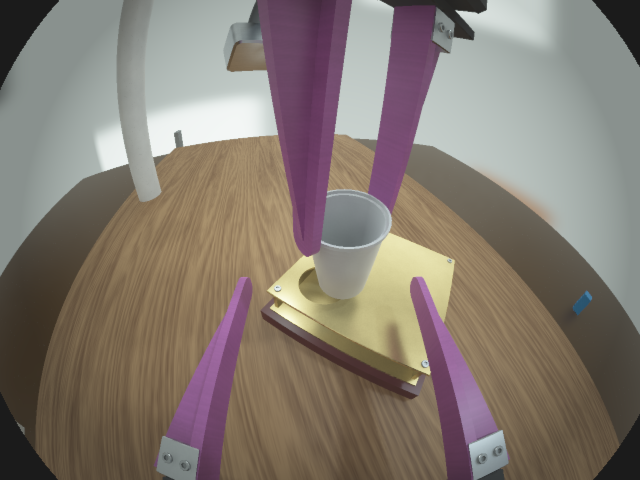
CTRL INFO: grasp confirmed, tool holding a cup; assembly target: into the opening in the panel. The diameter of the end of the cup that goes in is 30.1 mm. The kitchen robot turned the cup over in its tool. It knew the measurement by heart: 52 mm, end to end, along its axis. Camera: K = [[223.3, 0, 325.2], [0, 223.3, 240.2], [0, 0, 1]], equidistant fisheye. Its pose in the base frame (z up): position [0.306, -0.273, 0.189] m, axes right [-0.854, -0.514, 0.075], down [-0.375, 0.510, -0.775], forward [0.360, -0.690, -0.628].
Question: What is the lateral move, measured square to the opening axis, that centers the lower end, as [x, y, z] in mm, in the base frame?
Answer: [12.1, 1.4, 0.0]
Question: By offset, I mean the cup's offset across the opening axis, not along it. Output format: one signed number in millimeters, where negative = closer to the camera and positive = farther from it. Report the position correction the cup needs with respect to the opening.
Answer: 3.5
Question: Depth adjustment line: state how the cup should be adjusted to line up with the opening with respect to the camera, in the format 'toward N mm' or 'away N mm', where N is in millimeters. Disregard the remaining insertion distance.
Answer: away 3.5 mm
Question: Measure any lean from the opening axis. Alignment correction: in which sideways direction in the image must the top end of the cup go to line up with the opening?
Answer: Right
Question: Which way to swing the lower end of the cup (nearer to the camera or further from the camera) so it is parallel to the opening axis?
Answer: nearer
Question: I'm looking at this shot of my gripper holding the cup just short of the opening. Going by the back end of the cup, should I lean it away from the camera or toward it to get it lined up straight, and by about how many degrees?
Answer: Away from the camera, 8.4°
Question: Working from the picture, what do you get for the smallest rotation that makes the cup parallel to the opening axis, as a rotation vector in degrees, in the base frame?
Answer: [9, 0, 0]
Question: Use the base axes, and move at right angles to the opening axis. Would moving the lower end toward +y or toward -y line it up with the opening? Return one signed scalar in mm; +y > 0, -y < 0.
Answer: 1.4
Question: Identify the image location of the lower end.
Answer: [342, 278]
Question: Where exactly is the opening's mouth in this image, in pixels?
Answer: [323, 283]
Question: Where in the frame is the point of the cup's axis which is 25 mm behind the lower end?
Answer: [344, 252]
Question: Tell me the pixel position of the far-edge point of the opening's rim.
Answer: [326, 266]
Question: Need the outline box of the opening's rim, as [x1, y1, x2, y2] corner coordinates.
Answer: [298, 266, 348, 304]
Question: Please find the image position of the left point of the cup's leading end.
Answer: [318, 275]
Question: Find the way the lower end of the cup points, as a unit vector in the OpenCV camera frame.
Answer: [0.02, 0.68, 0.73]
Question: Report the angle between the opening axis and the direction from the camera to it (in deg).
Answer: 40.0°
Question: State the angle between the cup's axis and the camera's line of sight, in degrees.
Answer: 33.7°
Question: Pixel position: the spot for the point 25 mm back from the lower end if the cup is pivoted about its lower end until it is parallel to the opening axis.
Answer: [347, 248]
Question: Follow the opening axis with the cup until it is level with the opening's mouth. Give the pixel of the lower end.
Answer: [339, 290]
